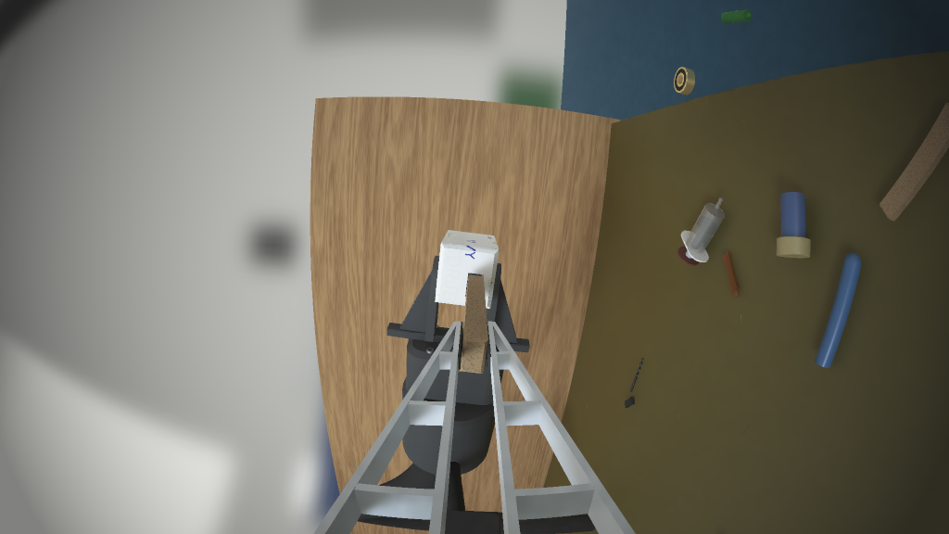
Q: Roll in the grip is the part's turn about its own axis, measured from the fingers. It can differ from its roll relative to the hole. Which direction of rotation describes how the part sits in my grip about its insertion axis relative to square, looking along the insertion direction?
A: Clockwise
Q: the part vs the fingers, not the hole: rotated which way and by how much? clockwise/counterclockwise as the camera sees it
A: clockwise, 7°
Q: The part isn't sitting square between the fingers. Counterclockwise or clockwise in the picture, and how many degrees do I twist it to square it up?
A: Counterclockwise, 7°
